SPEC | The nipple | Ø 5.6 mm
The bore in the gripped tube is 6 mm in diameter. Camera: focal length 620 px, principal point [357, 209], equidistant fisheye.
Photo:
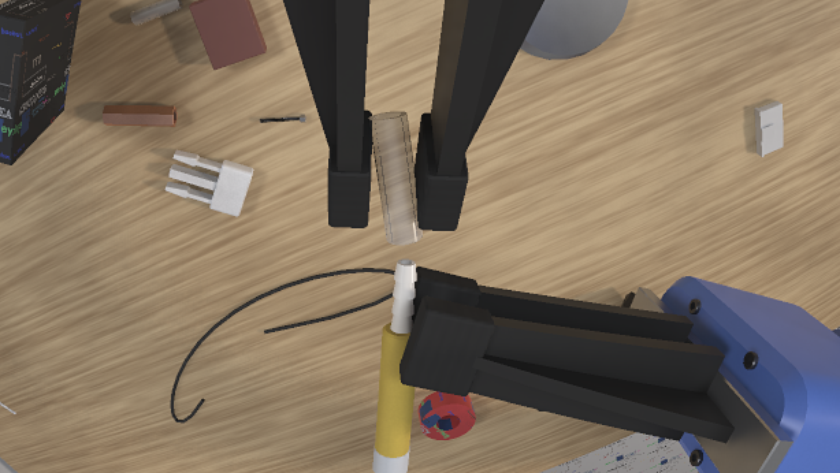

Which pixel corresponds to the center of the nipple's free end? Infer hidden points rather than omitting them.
[406, 262]
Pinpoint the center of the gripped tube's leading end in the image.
[404, 238]
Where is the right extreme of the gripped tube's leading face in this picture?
[422, 236]
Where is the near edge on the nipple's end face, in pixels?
[406, 265]
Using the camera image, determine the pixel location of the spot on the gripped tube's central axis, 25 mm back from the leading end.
[390, 133]
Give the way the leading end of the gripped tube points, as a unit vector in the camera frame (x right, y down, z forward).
[0.15, 0.93, 0.33]
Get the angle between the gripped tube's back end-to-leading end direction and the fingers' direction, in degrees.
31°
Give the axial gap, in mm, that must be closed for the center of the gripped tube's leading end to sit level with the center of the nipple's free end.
7.1 mm
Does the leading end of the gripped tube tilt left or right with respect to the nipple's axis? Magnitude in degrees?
Right, 10°
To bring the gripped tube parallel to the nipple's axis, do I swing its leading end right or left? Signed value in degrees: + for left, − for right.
10
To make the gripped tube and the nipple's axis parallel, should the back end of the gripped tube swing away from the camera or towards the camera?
Away
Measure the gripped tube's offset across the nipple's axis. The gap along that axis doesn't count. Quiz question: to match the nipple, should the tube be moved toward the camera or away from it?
Away from it
